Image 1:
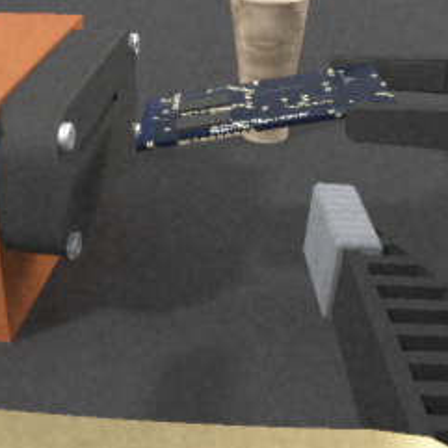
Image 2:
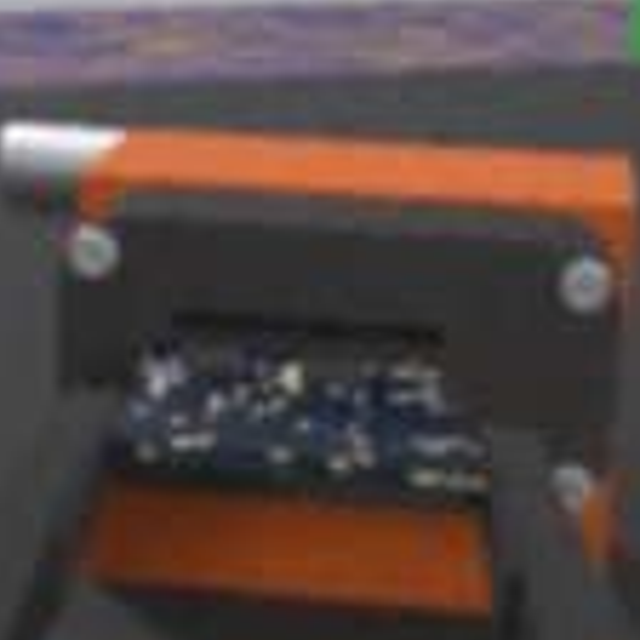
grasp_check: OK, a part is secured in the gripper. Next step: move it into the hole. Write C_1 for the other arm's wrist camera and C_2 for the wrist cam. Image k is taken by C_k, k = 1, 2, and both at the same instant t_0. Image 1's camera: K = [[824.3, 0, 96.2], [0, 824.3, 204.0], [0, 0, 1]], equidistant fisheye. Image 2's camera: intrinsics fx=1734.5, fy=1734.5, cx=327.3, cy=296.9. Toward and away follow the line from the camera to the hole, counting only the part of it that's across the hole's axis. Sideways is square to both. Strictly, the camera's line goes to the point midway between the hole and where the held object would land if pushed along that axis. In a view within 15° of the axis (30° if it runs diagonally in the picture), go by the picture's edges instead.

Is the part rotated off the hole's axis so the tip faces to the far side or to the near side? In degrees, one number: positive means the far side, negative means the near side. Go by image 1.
-3
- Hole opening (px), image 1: [99, 121]
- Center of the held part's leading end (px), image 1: [141, 124]
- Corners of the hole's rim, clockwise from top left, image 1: [116, 90], [117, 99], [79, 157], [78, 146]
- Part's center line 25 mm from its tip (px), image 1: [236, 107]
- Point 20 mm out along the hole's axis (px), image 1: [174, 126]
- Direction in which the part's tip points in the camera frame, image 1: [-0.96, 0.15, 0.22]
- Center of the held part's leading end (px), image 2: [294, 357]
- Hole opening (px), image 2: [306, 330]
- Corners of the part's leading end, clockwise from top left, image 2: [156, 338], [432, 365], [431, 377], [154, 350]
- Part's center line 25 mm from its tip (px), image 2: [295, 391]
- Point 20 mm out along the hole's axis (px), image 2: [283, 381]
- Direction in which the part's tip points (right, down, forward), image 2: [-0.03, -0.12, 0.99]
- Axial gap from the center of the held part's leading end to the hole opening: 11.4 mm
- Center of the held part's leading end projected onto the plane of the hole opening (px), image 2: [306, 329]
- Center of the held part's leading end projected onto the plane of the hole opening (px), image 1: [99, 121]
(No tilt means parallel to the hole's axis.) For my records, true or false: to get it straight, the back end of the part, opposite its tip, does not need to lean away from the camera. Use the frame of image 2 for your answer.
False
